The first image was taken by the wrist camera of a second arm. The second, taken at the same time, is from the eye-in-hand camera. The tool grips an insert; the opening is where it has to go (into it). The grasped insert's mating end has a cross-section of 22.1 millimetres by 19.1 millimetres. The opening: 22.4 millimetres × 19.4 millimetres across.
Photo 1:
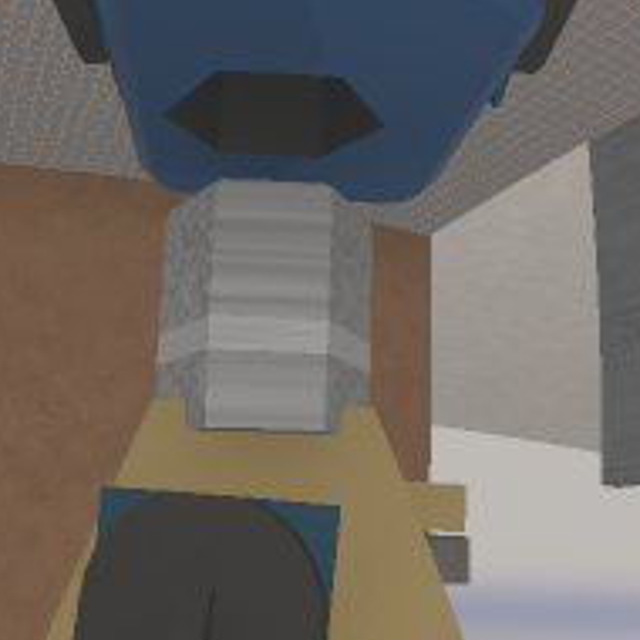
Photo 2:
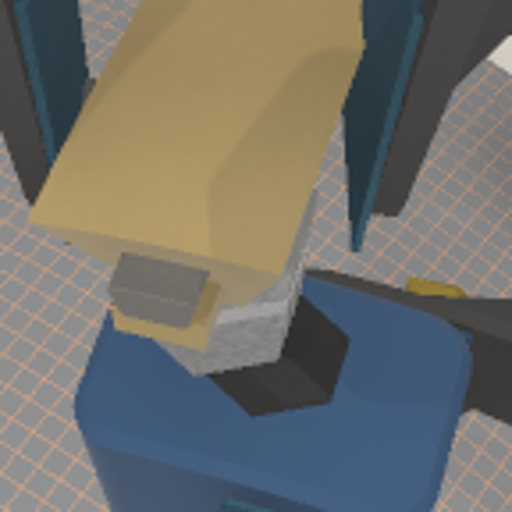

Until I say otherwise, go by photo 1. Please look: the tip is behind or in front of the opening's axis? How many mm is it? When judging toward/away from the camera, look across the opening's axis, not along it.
behind, 8 mm

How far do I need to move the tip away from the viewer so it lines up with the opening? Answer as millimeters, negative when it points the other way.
-8

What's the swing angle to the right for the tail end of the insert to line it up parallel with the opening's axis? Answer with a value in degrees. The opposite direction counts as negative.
0

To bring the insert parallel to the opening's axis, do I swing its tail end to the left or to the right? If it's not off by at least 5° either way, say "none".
none
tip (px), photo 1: [270, 212]
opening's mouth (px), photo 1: [274, 117]
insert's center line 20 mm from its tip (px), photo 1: [262, 392]
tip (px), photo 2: [218, 311]
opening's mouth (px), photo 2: [274, 350]
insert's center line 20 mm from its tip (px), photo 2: [220, 229]
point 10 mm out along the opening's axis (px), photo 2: [278, 317]
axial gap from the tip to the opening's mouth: 8 mm
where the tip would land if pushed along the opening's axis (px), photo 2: [218, 337]
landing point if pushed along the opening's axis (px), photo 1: [273, 149]
